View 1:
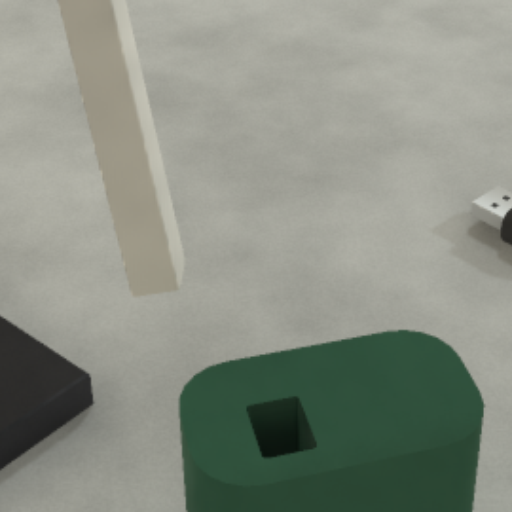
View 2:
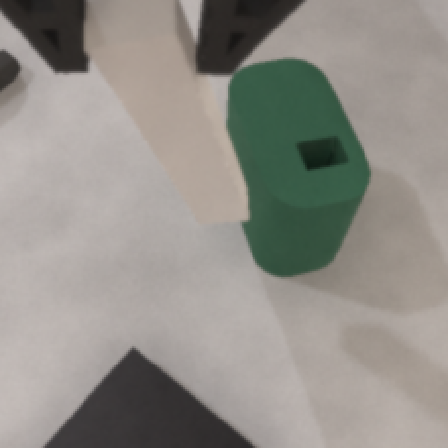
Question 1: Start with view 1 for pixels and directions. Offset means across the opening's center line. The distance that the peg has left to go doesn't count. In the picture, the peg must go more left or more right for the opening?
More right
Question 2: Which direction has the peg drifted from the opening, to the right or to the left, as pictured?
It has drifted to the left.
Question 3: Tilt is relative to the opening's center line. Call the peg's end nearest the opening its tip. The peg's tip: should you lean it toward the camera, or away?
away
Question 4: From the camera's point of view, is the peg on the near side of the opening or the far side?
The far side.
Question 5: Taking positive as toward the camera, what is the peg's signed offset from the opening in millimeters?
-30.1 mm
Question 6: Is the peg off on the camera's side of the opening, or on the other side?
the other side
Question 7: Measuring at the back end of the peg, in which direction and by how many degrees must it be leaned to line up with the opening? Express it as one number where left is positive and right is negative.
-9°
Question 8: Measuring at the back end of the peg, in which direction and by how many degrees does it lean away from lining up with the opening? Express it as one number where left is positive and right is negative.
+9°
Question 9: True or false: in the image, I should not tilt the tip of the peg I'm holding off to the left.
False
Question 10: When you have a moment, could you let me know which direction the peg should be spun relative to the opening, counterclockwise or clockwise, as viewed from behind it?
Counterclockwise
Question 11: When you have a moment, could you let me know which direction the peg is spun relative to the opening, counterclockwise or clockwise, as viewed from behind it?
Clockwise
